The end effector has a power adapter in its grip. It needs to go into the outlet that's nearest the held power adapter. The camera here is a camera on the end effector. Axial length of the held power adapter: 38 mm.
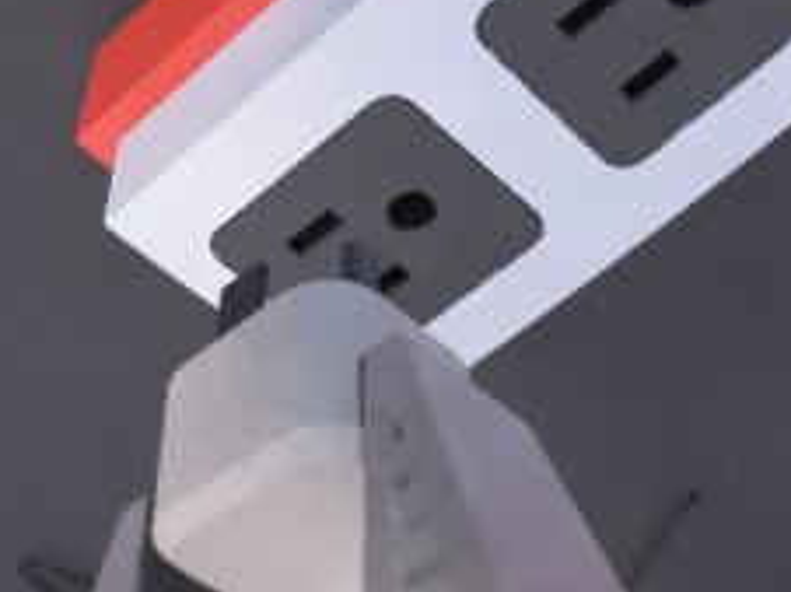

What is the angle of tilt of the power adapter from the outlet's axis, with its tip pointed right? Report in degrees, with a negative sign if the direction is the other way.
1.4

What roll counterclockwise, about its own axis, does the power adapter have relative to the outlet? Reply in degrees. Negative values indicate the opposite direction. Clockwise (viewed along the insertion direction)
0.0

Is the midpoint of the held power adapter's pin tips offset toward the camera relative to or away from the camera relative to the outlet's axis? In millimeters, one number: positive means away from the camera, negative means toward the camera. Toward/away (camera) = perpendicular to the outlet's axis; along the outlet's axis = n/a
-8.4

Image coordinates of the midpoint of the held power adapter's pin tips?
(316, 282)

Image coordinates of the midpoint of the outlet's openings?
(378, 238)

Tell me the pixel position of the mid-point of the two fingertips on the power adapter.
(318, 473)

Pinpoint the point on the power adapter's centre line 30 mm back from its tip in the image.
(319, 486)

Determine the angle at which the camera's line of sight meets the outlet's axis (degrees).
38.1 deg

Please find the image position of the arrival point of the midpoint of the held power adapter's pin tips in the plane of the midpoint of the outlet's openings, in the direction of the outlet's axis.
(312, 191)

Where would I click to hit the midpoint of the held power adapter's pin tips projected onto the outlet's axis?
(389, 331)

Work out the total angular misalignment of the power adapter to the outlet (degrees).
1.7 deg
